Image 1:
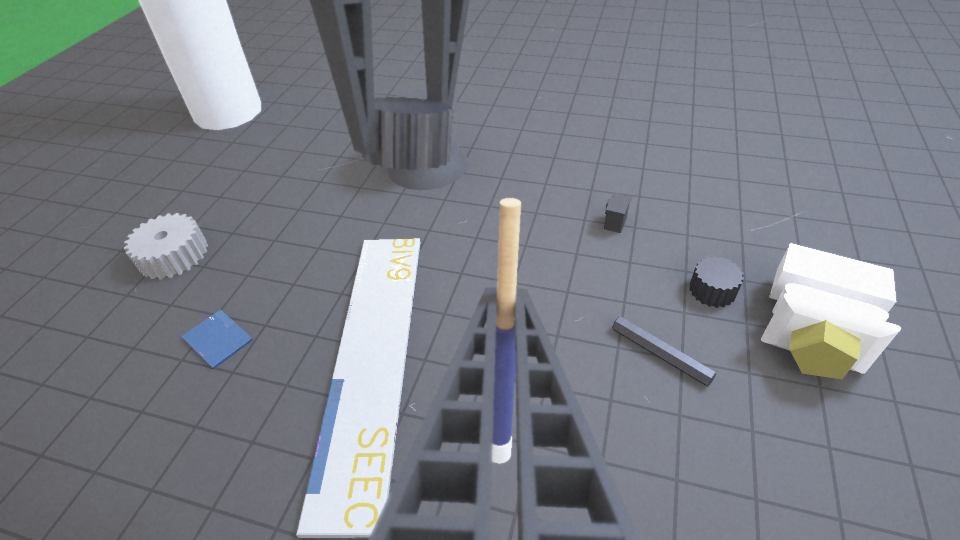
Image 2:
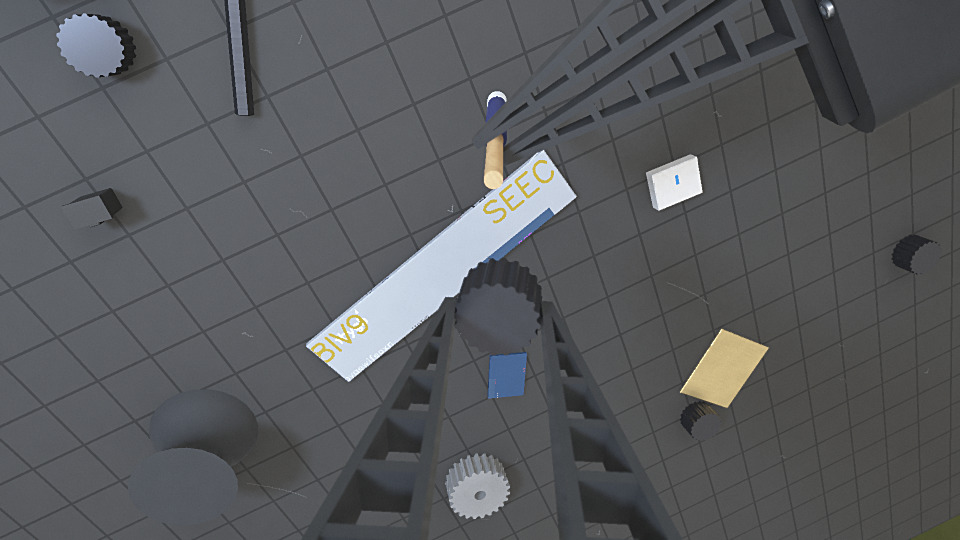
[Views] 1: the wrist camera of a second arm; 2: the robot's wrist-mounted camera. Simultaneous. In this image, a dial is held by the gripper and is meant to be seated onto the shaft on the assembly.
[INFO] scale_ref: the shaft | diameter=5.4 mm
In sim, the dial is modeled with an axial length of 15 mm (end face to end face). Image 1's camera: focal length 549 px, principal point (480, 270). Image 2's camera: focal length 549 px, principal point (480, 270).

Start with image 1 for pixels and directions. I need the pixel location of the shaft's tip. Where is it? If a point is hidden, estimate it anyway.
(510, 202)
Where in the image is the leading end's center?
(406, 157)
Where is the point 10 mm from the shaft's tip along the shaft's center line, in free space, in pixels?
(512, 165)
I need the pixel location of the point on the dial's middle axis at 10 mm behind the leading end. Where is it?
(407, 122)
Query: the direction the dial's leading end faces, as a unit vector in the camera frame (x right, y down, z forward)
[-0.07, 0.89, 0.44]
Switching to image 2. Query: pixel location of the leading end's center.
(501, 293)
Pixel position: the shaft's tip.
(493, 180)
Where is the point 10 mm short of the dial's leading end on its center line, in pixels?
(497, 311)
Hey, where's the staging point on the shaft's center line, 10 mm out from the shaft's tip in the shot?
(492, 193)
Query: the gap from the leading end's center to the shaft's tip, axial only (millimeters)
5 mm
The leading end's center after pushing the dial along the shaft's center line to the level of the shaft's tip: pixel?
(501, 284)
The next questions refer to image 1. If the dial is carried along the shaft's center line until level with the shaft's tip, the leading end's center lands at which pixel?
(407, 174)
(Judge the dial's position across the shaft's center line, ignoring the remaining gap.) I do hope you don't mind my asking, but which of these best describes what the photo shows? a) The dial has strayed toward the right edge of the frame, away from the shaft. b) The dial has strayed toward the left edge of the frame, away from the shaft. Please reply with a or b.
b
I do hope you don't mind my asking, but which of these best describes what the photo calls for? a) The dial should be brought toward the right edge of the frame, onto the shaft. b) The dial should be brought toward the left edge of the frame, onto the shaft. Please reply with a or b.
a
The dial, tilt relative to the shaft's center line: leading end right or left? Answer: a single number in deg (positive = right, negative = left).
-4
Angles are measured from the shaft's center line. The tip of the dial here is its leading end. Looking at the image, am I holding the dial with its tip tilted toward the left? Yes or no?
Yes
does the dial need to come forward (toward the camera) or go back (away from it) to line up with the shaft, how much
forward, 20 mm
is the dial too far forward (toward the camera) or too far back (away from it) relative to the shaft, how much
too far back, 20 mm
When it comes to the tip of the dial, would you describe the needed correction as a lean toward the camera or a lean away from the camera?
Away
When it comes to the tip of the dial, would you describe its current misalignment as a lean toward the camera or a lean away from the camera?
Toward
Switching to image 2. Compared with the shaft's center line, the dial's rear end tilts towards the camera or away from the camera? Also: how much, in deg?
0°
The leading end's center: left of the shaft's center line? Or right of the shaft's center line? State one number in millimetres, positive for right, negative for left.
3
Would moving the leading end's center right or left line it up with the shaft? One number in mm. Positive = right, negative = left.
-3
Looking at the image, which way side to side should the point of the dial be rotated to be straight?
Left
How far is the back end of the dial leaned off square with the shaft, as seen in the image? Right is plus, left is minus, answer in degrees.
-6°
